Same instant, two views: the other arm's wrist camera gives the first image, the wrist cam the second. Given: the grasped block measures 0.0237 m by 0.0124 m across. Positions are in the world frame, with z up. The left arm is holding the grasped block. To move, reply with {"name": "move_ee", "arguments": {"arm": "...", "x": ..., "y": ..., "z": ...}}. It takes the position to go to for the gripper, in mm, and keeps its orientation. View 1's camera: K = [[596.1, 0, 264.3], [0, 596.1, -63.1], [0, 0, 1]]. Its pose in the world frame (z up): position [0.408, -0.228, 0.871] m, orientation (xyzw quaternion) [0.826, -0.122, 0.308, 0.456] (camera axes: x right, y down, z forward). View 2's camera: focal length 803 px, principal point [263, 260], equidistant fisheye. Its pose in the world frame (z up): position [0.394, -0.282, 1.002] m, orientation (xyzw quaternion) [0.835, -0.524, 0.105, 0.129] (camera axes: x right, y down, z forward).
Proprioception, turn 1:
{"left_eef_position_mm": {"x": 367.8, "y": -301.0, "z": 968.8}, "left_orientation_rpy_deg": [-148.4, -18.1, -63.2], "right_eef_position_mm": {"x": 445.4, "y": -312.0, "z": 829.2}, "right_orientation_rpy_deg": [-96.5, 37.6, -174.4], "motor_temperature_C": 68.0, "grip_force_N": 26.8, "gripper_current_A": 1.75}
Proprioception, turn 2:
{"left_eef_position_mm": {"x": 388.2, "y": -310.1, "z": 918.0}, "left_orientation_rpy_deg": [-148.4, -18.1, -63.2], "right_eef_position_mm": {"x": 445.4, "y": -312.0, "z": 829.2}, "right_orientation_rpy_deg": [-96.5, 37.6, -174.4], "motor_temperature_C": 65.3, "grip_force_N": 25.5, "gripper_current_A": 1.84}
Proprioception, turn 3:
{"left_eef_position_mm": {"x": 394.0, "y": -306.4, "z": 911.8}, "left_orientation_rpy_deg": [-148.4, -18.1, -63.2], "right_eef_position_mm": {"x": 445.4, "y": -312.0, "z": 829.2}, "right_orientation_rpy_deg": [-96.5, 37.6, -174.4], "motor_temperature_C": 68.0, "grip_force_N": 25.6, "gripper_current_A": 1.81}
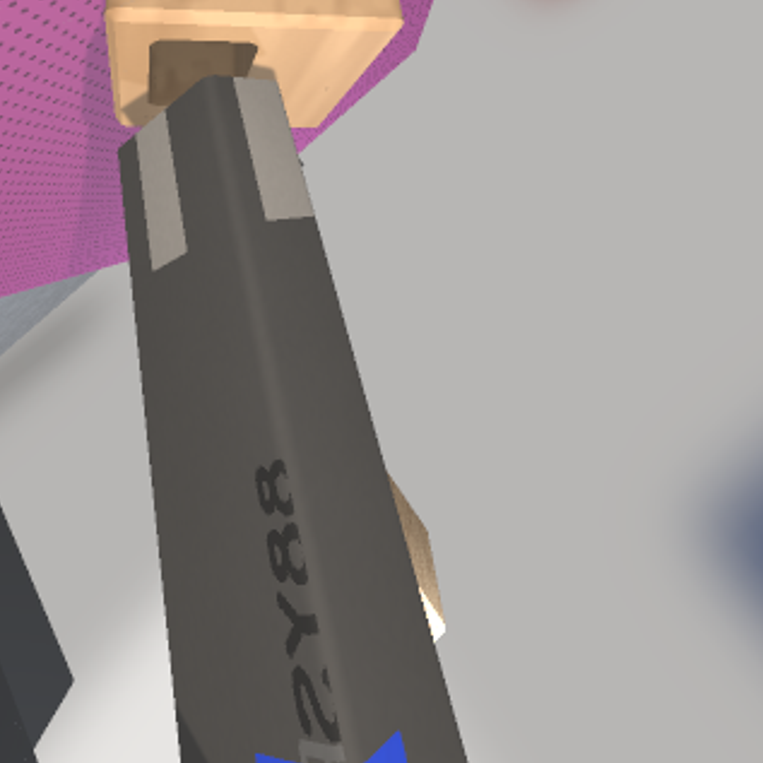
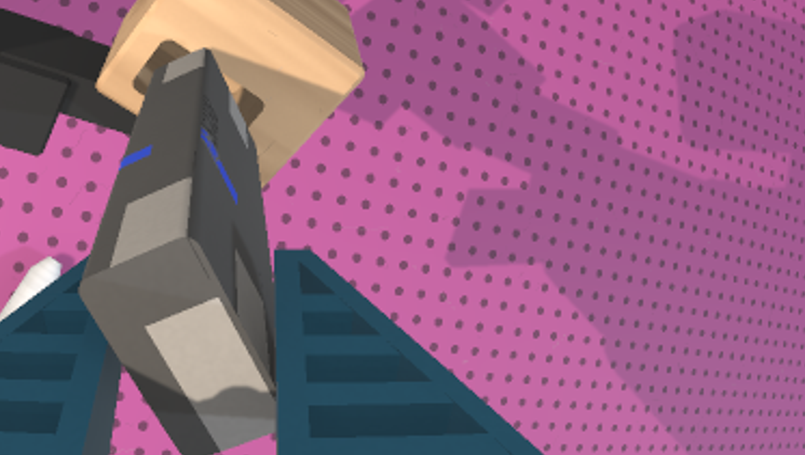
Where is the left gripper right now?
{"x": 394.0, "y": -306.4, "z": 911.8}
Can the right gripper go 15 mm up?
{"name": "move_ee", "arguments": {"arm": "right", "x": 445.4, "y": -312.0, "z": 844.2}}
